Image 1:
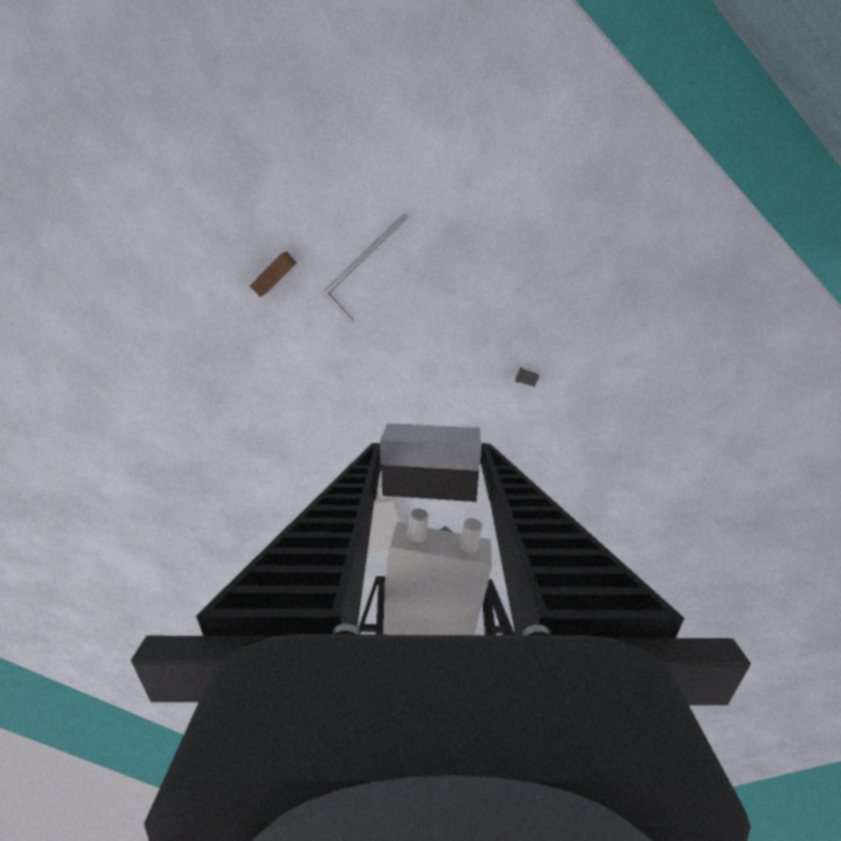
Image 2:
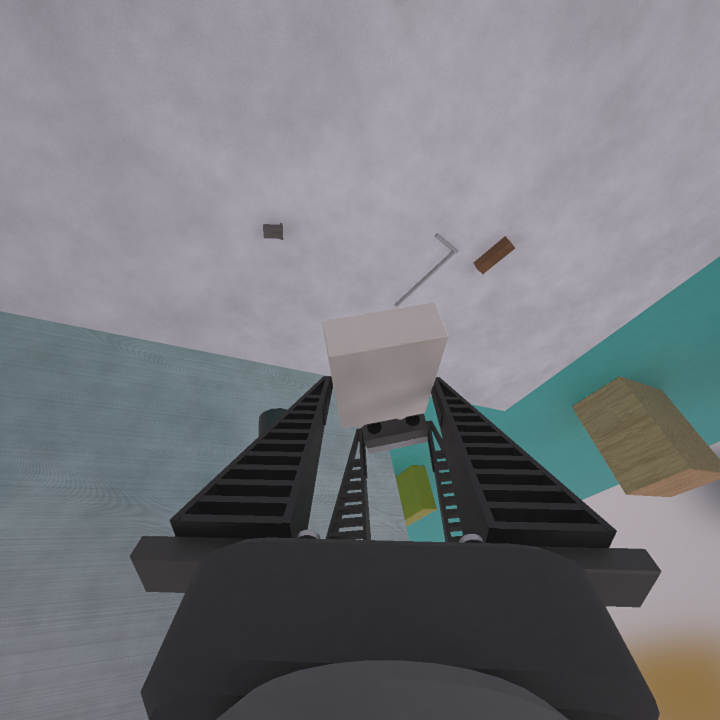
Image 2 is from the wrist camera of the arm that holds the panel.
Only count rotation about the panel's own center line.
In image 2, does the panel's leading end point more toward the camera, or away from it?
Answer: away
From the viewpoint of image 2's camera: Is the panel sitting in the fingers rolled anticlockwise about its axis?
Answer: yes
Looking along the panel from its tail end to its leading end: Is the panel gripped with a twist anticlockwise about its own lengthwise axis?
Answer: yes
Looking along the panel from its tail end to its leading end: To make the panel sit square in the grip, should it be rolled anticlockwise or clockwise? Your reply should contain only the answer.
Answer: clockwise
